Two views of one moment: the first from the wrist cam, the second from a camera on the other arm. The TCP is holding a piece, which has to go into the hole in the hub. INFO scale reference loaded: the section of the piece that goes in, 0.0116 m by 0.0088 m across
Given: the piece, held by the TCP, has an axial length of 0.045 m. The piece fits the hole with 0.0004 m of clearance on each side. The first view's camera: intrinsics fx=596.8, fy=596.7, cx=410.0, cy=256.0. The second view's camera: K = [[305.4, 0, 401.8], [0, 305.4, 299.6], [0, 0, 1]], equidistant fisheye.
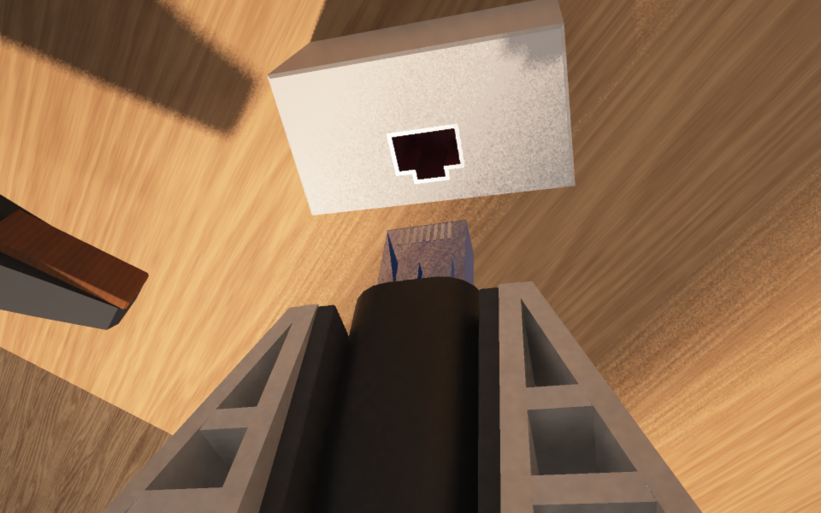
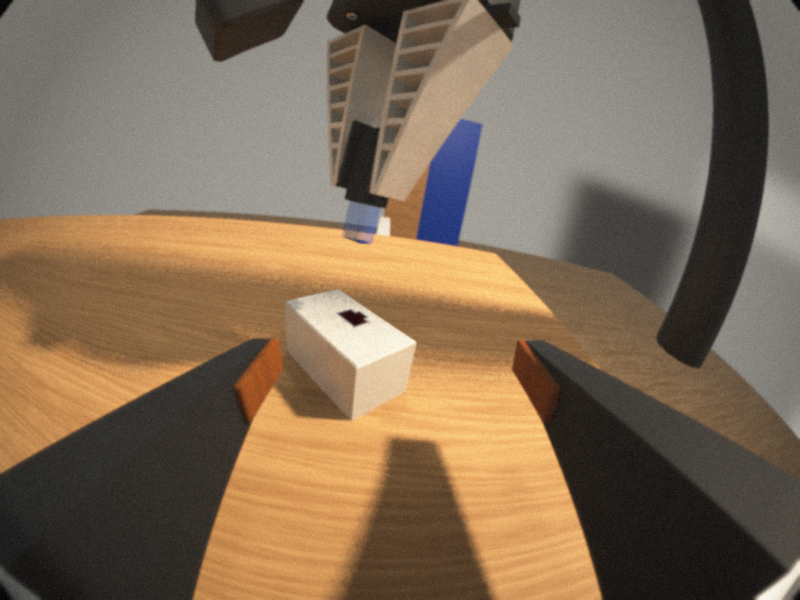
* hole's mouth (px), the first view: [426, 150]
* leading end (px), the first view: [431, 241]
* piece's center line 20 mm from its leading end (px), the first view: [420, 345]
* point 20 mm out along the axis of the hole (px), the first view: [409, 196]
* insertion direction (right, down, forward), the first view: [0.16, -0.53, 0.83]
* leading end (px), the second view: [356, 240]
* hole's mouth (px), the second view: [352, 317]
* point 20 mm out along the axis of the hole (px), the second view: [357, 274]
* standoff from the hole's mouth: 32 mm
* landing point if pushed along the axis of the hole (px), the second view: [349, 311]
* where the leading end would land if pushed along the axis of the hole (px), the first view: [452, 156]
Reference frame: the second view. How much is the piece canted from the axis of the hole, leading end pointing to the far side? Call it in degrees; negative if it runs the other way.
-7
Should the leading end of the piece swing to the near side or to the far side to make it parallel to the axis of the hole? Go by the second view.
far side
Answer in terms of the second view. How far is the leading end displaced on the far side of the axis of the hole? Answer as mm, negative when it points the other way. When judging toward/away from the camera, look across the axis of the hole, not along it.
5
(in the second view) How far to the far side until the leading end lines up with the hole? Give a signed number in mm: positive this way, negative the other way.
-5
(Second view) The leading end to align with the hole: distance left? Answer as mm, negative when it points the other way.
-2
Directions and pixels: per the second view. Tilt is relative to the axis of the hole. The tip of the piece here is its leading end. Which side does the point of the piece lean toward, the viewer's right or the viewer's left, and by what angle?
The viewer's left, 6°
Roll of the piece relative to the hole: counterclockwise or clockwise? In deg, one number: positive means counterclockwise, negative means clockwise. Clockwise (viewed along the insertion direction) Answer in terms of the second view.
1
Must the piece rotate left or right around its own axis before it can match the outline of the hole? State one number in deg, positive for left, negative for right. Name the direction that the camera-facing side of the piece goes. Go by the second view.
1
